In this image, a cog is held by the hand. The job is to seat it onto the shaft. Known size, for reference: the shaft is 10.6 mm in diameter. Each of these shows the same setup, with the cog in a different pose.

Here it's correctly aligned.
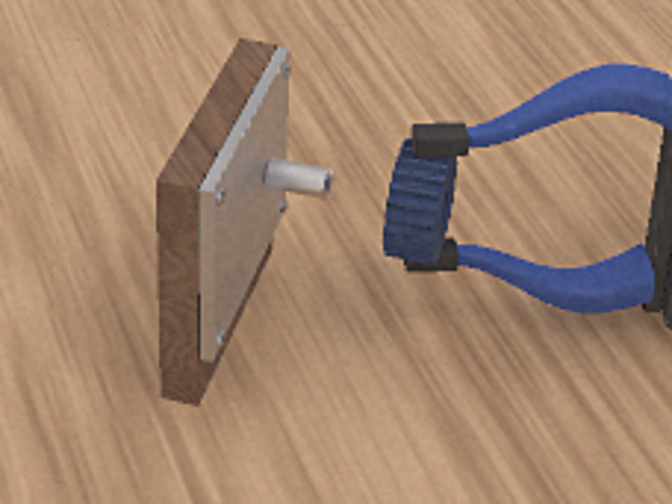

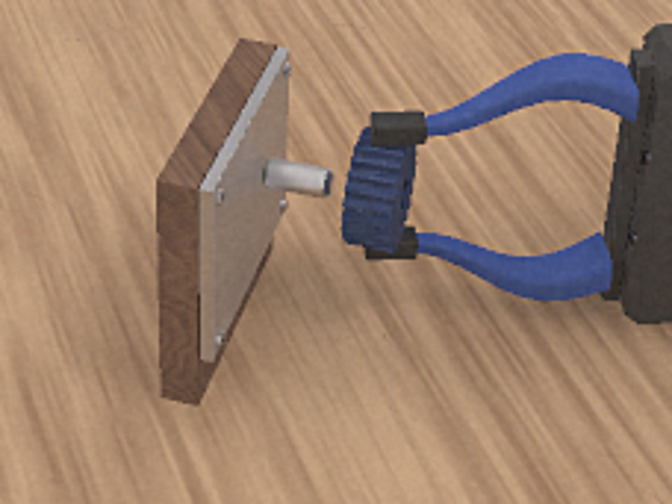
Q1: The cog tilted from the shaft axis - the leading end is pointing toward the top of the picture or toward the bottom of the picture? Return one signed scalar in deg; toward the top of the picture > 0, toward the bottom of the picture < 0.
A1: 0

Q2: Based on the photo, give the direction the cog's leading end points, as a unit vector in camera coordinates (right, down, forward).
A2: [-0.96, -0.16, 0.25]

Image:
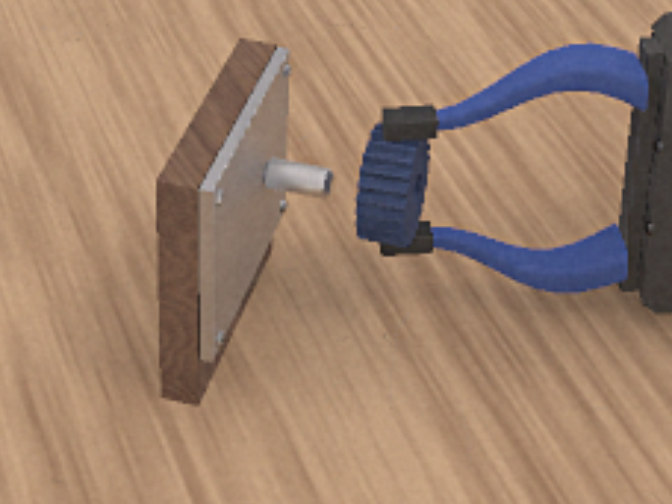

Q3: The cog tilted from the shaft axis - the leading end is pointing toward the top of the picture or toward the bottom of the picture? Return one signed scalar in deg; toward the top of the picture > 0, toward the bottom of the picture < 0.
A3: -1

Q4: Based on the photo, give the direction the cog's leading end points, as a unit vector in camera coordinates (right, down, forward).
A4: [-0.96, -0.14, 0.26]

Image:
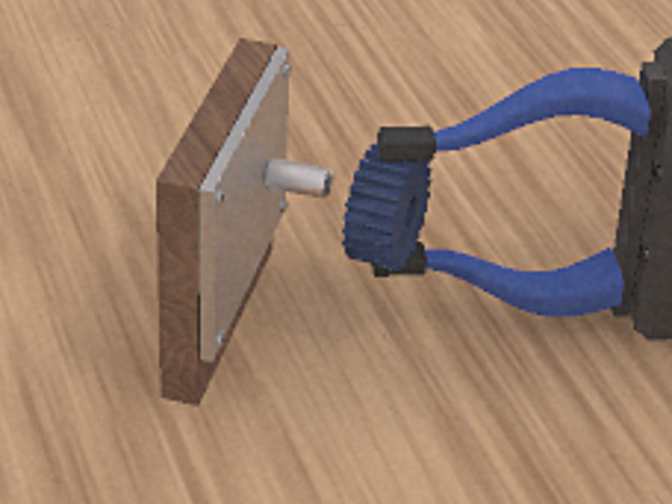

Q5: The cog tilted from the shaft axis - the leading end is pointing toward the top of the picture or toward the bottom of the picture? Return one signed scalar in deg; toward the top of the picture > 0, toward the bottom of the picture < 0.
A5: 3

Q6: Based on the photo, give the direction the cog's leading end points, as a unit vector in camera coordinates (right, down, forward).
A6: [-0.91, -0.20, 0.36]

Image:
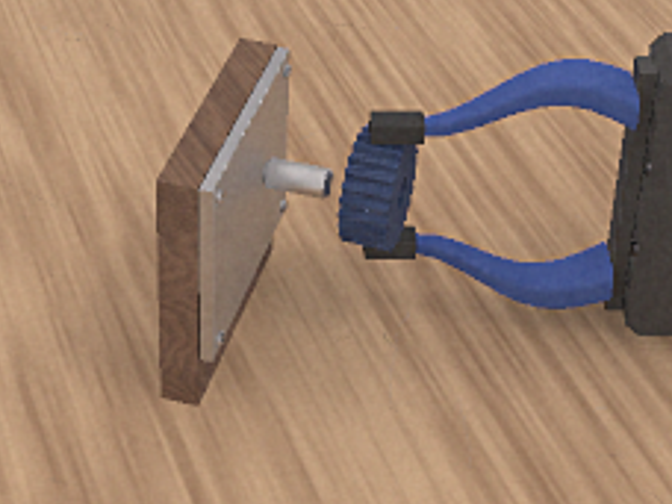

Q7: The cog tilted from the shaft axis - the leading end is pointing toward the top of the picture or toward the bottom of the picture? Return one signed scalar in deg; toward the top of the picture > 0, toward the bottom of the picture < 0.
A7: 1

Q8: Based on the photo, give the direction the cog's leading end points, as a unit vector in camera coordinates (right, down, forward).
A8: [-0.94, -0.18, 0.27]
